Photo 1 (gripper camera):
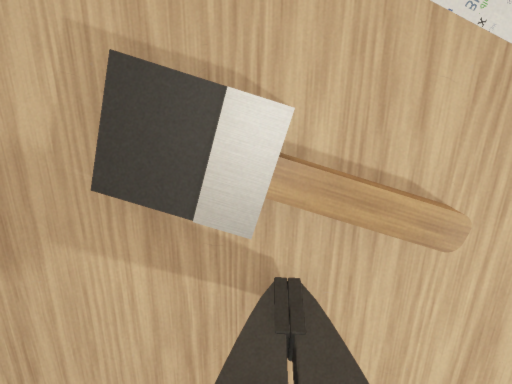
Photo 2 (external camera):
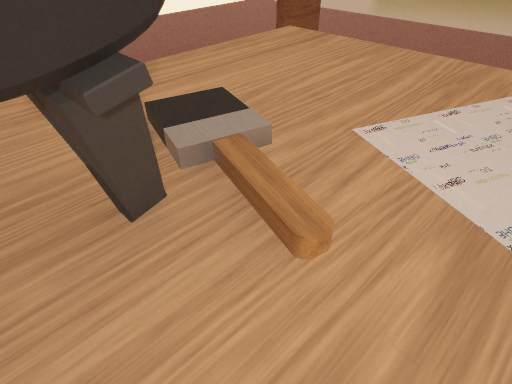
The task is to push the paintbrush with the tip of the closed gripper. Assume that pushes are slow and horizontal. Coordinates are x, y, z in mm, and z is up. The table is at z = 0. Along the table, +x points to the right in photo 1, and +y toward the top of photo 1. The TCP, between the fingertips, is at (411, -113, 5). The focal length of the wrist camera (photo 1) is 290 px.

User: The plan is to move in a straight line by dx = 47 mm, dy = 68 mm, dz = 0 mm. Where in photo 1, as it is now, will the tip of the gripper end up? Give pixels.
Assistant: (405, 153)

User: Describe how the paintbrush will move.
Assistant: It slides, and turns counterclockwise by about 25° (seen from above).
